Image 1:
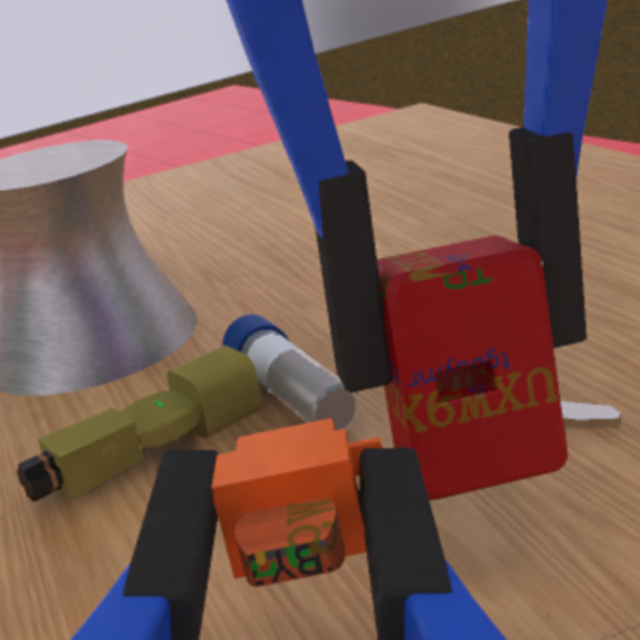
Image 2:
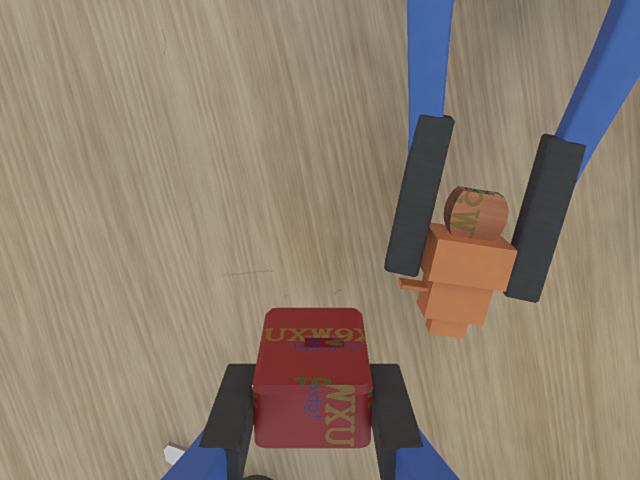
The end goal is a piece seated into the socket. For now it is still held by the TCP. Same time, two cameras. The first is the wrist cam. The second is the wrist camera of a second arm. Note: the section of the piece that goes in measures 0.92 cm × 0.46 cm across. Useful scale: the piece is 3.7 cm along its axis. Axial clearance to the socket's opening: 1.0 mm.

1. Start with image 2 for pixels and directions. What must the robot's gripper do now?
Swing the piece's tail end 9 deg left and 4 deg toward the camera, pivoting on its tip. Turn it 3 deg clockwise, as seen from its tail end. Shift the piece 30 mm left and 7 mm toward the camera. Then slide it straight in.

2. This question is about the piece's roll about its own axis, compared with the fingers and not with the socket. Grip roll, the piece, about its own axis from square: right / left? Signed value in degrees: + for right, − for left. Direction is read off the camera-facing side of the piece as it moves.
12
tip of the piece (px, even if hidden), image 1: (291,440)
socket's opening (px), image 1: (466,382)
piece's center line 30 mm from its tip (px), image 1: (290,534)
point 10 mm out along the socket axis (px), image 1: (487,400)
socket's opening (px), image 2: (324,341)
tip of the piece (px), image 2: (444,332)
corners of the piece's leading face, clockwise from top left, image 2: (425,326), (458,330), (463,338), (429,334)
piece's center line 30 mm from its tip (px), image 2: (473,220)
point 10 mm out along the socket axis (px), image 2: (324,305)
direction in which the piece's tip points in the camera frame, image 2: [-0.17, 0.94, 0.31]
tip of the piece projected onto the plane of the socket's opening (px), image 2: (443,335)
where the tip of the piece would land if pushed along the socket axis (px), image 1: (290,438)

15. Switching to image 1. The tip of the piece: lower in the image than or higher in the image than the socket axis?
lower

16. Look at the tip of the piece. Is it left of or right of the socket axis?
left
